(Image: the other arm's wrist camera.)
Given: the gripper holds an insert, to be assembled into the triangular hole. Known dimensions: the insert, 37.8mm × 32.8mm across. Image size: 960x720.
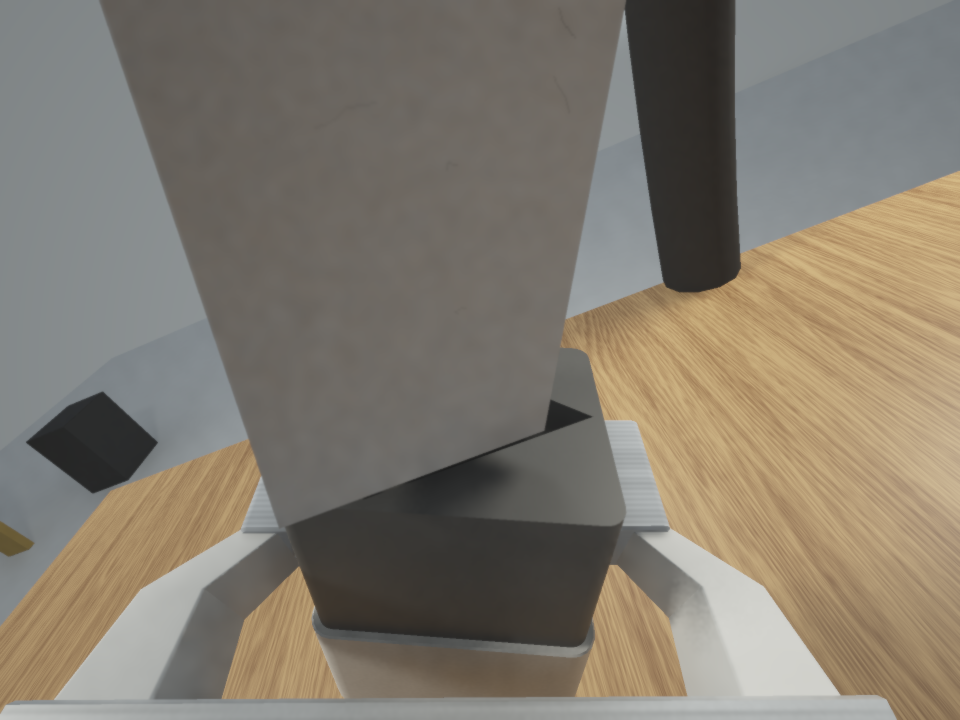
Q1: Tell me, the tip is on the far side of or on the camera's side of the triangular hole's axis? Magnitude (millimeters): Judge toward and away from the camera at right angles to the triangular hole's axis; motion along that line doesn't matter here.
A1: Camera's side, 9 mm
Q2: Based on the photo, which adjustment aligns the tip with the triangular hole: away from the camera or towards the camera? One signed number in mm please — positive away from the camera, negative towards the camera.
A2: 9
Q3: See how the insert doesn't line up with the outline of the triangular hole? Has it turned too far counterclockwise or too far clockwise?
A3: counterclockwise
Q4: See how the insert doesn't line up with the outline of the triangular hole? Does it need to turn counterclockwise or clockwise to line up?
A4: clockwise
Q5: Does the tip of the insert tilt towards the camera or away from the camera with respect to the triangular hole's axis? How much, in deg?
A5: Away, 1°
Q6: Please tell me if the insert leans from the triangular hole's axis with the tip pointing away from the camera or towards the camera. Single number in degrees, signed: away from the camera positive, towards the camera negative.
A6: 1
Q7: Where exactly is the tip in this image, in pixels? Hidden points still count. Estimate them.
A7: (401, 428)
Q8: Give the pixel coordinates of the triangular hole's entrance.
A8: (460, 409)
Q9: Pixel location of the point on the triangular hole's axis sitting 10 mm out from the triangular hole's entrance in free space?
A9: (459, 363)
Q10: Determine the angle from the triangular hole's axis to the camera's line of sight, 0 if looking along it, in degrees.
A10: 49°
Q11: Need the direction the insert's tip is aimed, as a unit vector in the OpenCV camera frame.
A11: [-0.06, 0.82, 0.57]
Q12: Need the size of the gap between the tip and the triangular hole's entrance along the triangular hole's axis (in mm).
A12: 5 mm
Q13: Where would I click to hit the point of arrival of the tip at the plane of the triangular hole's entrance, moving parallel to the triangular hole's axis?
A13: (403, 450)
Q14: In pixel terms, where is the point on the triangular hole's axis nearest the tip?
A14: (460, 388)
